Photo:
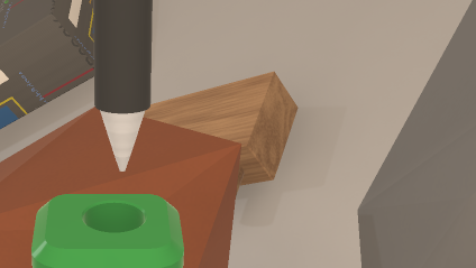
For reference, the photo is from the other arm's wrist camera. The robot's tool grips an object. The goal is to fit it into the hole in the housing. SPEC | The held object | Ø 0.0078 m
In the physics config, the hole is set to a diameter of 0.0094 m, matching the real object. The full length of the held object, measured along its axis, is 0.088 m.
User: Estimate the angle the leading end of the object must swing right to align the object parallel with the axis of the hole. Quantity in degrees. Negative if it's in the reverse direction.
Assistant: 0

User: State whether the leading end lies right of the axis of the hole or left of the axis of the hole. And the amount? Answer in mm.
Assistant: right, 1.2 mm

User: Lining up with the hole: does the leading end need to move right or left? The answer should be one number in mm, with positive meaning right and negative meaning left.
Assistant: -1.2

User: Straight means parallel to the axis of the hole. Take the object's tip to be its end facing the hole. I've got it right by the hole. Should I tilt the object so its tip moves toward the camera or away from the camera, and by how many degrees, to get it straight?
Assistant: Tip away from the camera, 6°

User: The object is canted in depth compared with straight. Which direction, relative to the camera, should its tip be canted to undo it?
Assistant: Away from the camera

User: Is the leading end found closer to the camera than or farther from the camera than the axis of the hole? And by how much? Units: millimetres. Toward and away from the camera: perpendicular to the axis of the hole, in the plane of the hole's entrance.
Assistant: closer, 2.7 mm
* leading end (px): [122, 170]
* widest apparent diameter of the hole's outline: 61 px
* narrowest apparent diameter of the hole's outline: 30 px
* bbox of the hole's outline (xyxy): [83, 201, 144, 231]
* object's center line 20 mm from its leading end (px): [122, 30]
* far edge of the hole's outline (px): [114, 201]
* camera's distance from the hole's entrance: 12.9 cm
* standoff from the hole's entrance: 9.1 mm
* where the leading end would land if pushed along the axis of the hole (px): [121, 224]
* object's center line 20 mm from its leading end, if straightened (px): [123, 34]
